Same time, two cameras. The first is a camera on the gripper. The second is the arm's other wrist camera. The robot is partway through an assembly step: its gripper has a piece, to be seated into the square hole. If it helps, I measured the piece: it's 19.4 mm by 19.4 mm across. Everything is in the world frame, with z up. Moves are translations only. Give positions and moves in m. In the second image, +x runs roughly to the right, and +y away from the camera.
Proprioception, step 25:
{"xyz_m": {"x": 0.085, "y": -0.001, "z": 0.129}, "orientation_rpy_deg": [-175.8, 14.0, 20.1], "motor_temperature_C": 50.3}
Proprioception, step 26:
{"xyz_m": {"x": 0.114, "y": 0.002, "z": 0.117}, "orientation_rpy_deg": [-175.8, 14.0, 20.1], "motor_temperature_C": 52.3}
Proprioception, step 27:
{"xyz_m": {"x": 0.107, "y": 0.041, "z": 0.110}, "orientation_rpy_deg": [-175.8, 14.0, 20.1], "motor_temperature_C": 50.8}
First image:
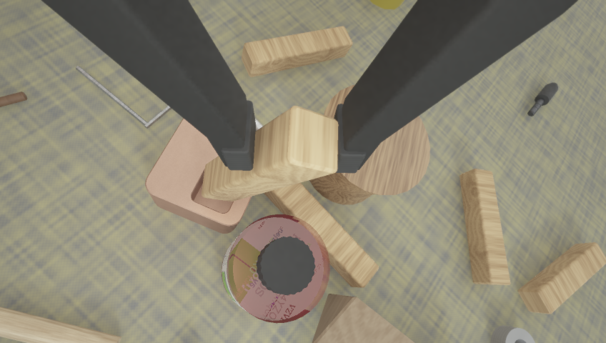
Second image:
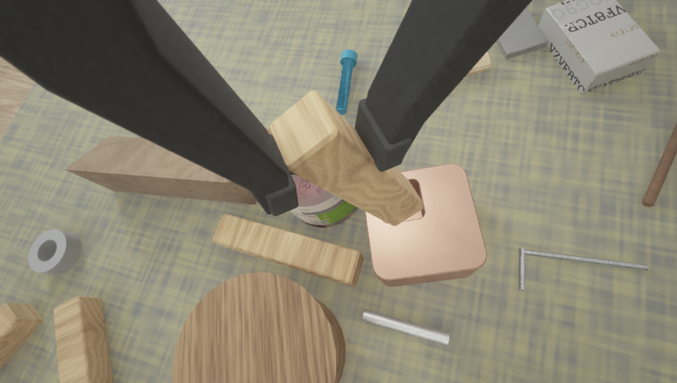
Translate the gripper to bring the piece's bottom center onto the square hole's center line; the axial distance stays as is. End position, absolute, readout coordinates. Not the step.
{"x": 0.107, "y": 0.044, "z": 0.110}
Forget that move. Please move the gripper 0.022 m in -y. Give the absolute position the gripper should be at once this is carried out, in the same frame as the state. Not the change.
{"x": 0.107, "y": 0.019, "z": 0.110}
